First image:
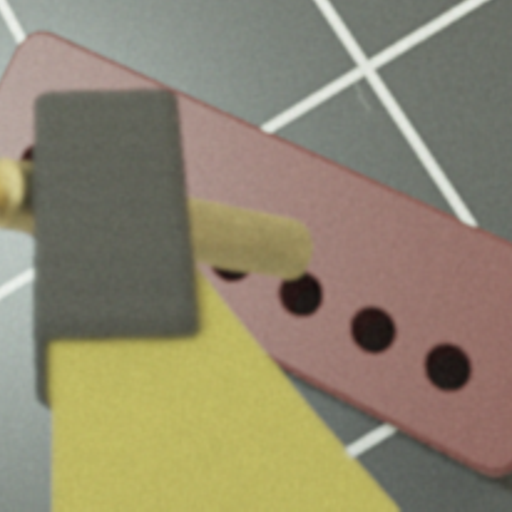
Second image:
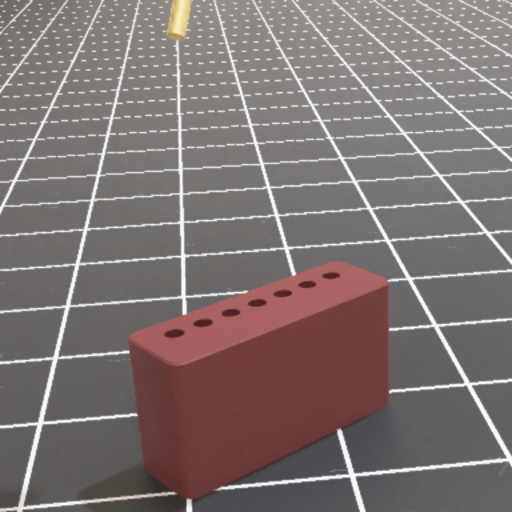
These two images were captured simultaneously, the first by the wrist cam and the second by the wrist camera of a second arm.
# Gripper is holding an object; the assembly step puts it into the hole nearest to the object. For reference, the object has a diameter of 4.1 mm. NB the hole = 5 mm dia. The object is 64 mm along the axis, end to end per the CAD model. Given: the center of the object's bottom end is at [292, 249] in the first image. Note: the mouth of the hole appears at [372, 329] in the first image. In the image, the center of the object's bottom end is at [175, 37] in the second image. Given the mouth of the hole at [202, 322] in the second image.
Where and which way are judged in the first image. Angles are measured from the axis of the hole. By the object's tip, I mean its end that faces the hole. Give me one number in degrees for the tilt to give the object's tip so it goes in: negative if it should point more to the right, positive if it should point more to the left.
+31°

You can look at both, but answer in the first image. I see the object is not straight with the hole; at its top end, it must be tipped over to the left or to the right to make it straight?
It must be tipped to the right.

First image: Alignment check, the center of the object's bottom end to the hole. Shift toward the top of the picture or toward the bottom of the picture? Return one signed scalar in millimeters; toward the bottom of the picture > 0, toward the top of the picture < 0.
-1

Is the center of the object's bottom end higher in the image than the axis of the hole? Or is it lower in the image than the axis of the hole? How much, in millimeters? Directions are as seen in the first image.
1 mm lower

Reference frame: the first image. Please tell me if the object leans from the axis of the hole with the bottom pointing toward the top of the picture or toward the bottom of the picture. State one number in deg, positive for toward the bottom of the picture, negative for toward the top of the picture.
1
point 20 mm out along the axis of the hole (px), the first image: [358, 310]
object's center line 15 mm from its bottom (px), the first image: [150, 222]
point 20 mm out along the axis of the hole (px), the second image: [196, 248]
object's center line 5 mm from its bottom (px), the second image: [179, 16]
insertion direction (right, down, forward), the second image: [0.04, 0.91, 0.42]
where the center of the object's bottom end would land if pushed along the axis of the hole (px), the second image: [200, 321]
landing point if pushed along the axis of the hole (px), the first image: [368, 338]

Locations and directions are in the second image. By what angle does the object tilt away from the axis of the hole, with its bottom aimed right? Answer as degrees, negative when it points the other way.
-15

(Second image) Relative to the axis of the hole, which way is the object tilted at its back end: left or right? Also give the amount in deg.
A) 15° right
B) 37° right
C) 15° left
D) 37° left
A
